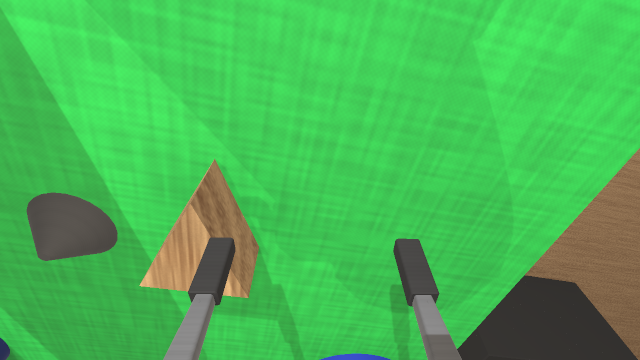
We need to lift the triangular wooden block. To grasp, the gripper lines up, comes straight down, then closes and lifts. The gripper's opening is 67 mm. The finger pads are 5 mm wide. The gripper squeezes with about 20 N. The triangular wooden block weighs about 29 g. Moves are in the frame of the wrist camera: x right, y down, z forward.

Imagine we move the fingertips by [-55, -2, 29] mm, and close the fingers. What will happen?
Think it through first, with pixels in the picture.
Open fingertips: [142, 228] and [273, 229]
Their height above the table: 9 mm
Way in: clear.
The fingers overlap it by 25 mm from their tips.
Width at the pads: 37 mm
Once gripped, the pads press on it about 25° from head-on.
Weight: about 29 g
Center of mass: [204, 239], 1 mm horizontally from the middle of where it's gripped
The pads can hold that.
Answer: It's held firmly, and lifts cleanly.

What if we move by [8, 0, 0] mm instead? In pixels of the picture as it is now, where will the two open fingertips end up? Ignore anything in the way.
[253, 243] and [412, 244]

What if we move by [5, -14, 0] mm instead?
[247, 210] and [406, 212]

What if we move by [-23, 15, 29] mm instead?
[206, 262] and [336, 262]
